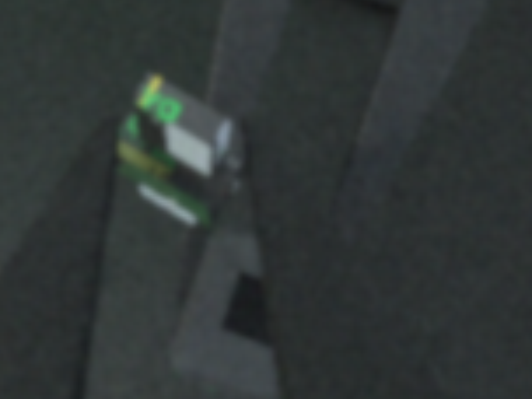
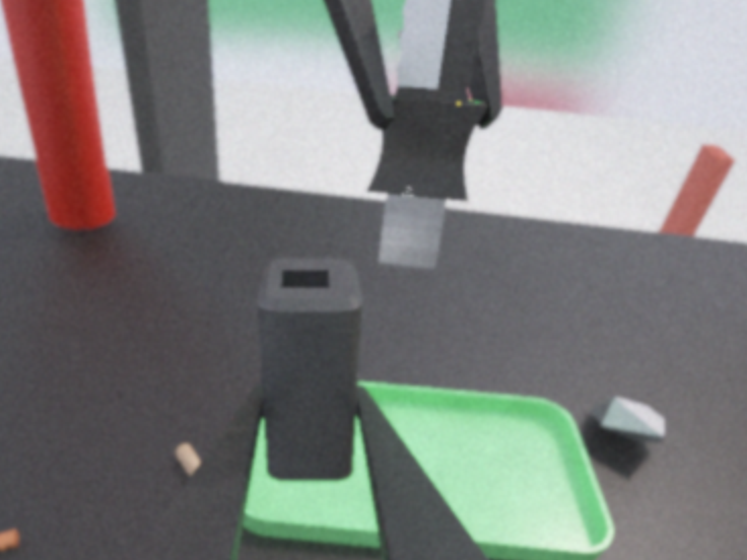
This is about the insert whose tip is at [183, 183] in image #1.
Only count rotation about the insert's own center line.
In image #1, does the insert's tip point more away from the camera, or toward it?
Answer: Away

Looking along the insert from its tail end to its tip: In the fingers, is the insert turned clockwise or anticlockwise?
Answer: Clockwise

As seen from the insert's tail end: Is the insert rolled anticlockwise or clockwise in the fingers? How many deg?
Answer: Clockwise, 32°
